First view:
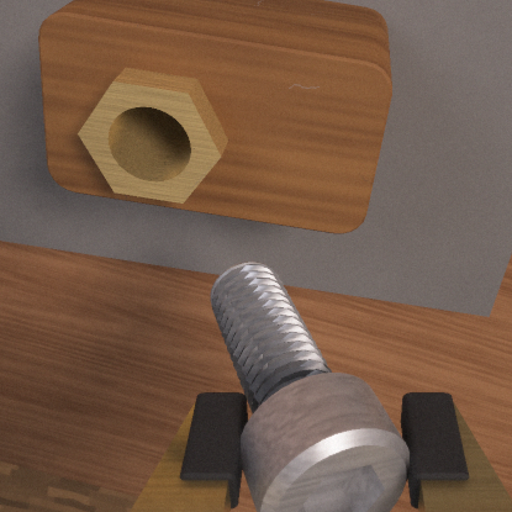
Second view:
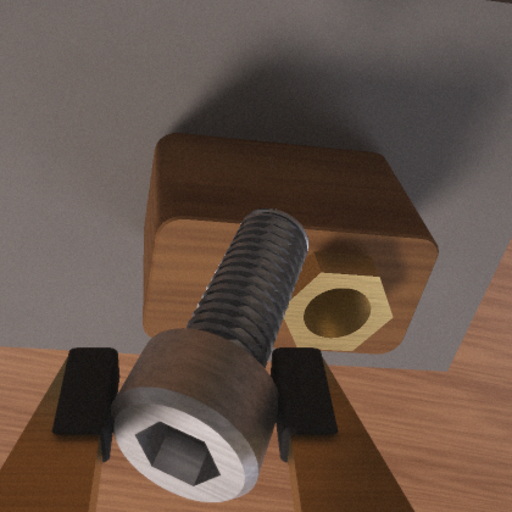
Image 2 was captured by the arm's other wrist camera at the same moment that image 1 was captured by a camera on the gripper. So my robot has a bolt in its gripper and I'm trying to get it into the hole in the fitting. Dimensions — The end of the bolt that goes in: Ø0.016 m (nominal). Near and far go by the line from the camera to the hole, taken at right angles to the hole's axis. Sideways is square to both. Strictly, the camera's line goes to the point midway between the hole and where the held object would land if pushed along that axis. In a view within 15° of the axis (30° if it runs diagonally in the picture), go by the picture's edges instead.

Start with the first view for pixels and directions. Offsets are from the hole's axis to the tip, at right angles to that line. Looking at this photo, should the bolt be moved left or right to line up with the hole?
It should be moved left.
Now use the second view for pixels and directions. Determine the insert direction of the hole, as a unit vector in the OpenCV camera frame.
[-0.06, -0.49, 0.87]
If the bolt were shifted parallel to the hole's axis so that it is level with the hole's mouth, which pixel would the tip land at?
(269, 216)
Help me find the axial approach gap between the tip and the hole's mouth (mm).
7.0
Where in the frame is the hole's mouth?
(337, 313)
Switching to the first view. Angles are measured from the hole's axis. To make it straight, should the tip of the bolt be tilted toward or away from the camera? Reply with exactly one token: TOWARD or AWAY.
TOWARD
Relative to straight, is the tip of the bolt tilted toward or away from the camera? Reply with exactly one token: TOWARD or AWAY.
AWAY
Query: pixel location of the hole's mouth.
(149, 145)
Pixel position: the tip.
(244, 290)
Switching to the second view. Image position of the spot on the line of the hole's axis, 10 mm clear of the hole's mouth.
(347, 344)
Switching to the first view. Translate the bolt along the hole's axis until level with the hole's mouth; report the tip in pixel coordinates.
(249, 270)
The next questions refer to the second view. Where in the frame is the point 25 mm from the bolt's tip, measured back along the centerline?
(238, 316)
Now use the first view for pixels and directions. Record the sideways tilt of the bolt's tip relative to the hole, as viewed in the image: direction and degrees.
Left, 22°
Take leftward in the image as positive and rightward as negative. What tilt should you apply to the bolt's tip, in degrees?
-22°
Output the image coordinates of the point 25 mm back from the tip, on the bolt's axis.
(280, 366)
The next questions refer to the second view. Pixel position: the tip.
(274, 236)
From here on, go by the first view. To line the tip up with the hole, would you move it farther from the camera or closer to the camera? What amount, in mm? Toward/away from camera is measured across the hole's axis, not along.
20.8 mm closer
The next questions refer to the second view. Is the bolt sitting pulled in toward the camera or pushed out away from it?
Pulled in toward the camera, 35.5 mm.
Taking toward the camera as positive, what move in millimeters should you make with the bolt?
-35.5 mm
